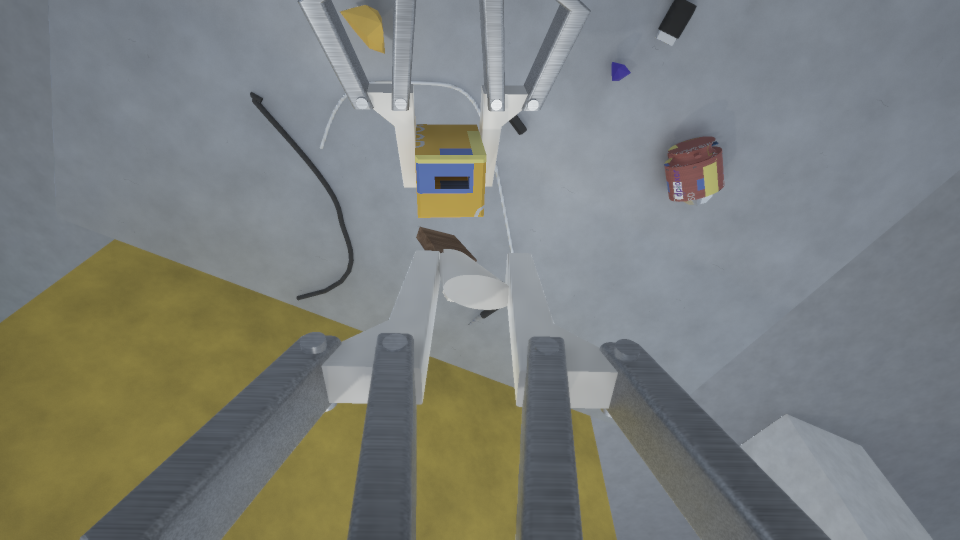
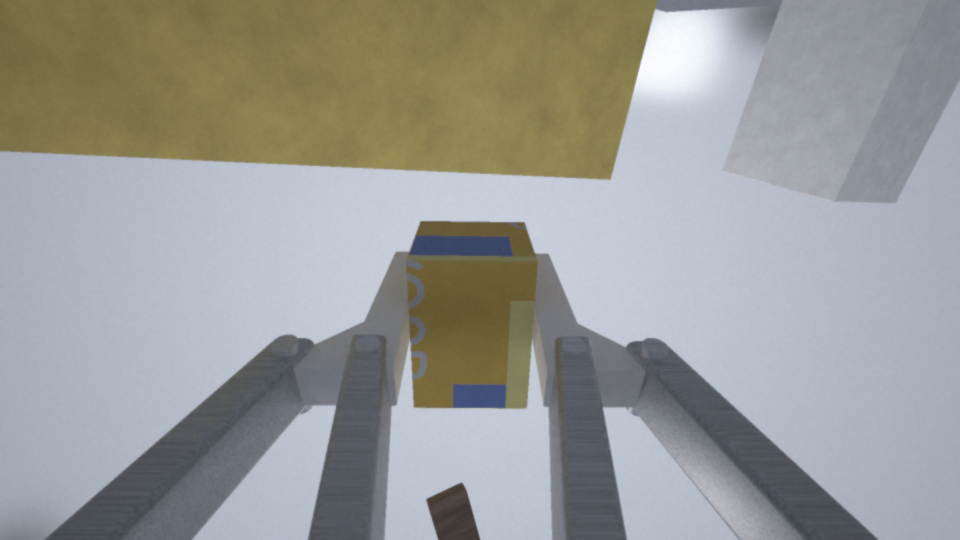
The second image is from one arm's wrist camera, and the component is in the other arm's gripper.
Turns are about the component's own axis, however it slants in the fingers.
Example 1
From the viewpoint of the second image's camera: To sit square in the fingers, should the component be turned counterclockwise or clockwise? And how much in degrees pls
clockwise, 19°

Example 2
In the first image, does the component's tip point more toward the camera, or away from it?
away
